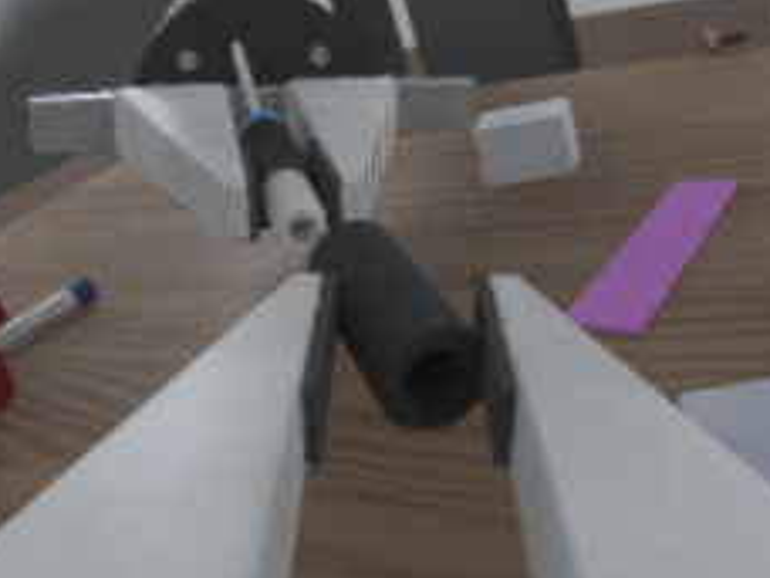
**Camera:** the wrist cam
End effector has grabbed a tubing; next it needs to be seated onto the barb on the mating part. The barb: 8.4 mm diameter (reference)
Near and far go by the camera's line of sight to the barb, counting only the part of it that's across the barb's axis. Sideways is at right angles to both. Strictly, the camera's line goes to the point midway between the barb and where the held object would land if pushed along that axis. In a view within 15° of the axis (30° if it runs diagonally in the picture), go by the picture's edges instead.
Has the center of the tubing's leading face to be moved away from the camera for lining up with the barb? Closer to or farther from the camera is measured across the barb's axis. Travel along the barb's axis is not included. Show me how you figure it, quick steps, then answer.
Leading end at (352, 263), barb at (302, 230)
Gap along the axis ≈ 2.3 mm
Pushed straight on, it lands at (349, 257)
Its miss has a component of 44.7 px away from the camera
Scale that way ≈ 6.14 px/mm
Offset = 44.7 / 6.14 = 7.3 mm
So: no
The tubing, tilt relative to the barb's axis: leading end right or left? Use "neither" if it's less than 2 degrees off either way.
left
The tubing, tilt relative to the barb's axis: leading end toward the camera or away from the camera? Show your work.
Leading end at (352, 263)
30 mm back along its center line: (427, 367)
If it were straight, that would be at (404, 357)
The difference has a component of 20.1 px away from the camera
At about 7.14 px/mm, that's 20.1 / 7.14 = 2.8 mm
Its rear end leans asin(2.8 / 30) = 5° that way, so its leading end points toward the camera
So: toward
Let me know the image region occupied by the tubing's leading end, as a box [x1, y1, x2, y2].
[306, 219, 397, 305]
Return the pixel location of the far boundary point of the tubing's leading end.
(369, 299)
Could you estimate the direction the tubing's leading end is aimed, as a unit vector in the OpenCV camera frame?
[-0.36, -0.29, 0.89]
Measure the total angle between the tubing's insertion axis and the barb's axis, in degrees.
7 degrees
